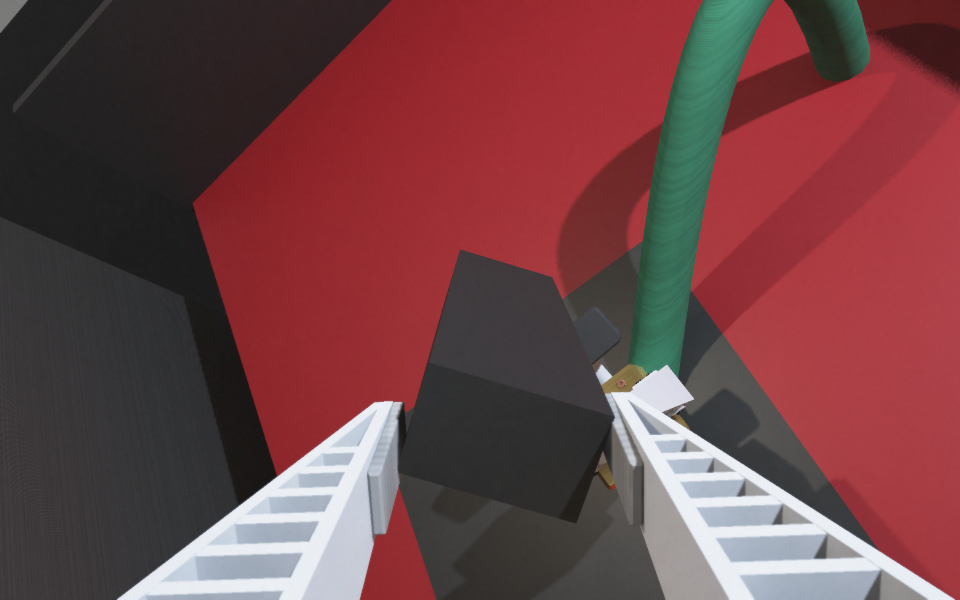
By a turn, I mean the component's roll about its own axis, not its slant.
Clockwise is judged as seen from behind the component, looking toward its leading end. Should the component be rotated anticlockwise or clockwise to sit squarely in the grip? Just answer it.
anticlockwise
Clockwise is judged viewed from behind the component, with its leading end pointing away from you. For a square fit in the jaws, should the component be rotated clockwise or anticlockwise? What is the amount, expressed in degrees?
anticlockwise, 19.5°
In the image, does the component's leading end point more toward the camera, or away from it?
away
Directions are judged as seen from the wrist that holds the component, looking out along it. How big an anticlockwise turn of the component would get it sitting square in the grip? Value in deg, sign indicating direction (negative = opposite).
19.5
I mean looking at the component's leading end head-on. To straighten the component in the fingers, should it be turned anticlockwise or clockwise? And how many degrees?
clockwise, 19.5°
